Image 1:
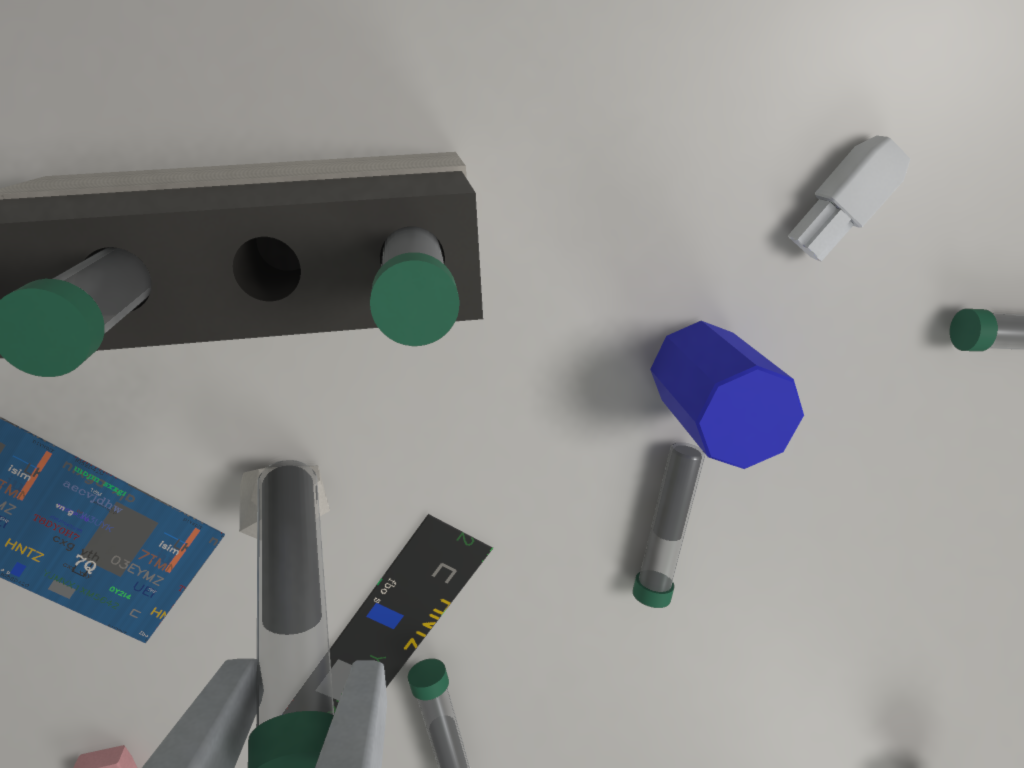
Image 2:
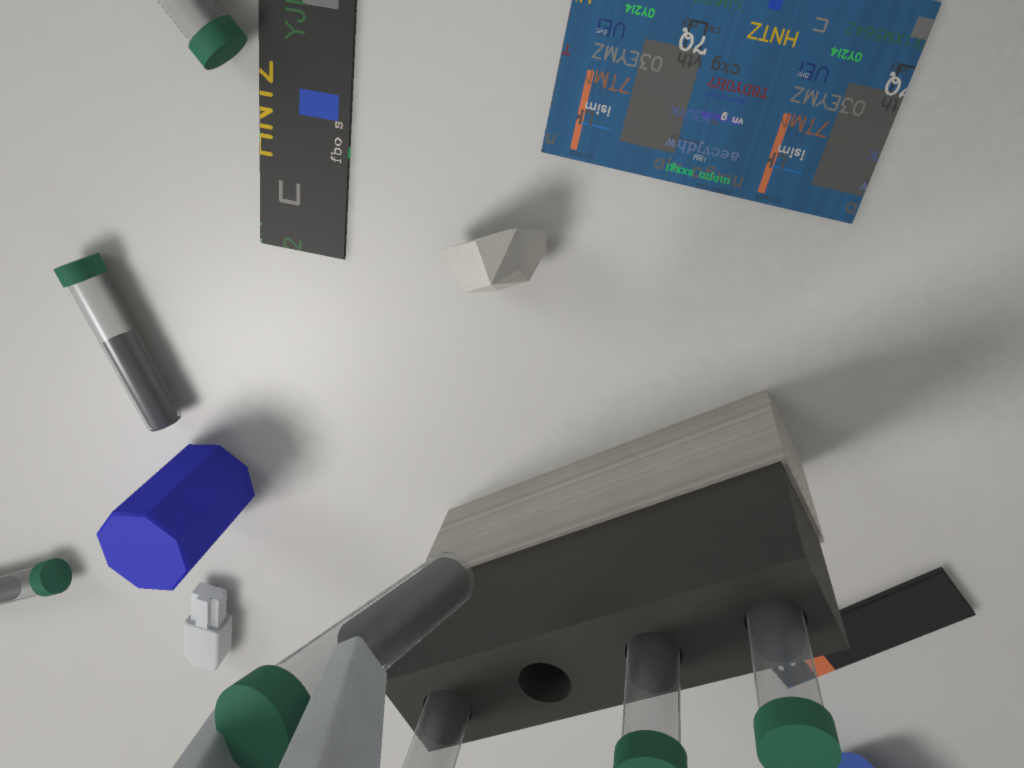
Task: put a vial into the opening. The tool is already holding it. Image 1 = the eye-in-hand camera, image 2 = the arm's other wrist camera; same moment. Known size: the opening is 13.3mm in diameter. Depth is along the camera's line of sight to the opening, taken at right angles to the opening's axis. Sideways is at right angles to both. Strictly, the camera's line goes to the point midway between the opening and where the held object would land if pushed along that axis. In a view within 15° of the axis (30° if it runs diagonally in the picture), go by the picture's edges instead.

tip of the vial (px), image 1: (287, 478)
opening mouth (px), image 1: (267, 269)
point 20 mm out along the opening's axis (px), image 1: (248, 295)
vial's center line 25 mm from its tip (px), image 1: (290, 576)
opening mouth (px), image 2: (544, 682)
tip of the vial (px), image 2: (452, 576)
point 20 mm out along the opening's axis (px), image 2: (531, 751)
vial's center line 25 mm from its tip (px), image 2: (388, 625)
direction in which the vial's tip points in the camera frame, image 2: [0.43, -0.15, 0.89]
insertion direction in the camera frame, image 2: [0.19, -0.42, 0.89]
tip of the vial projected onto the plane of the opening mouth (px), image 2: (462, 551)
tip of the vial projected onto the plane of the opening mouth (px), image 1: (293, 458)
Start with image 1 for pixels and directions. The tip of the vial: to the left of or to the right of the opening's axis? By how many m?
right, 0.0197 m
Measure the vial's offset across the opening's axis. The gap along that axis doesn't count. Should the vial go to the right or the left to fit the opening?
It should go to the left.
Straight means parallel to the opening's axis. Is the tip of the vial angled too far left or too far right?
Too far left
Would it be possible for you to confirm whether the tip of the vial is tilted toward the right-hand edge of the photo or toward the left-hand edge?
It is tilted toward the left-hand edge.
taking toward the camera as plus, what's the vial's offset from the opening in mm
-37.7 mm
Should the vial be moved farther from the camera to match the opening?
No
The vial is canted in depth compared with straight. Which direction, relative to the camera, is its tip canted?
Toward the camera
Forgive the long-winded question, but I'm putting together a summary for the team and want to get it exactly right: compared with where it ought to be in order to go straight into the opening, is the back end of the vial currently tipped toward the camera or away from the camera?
Away
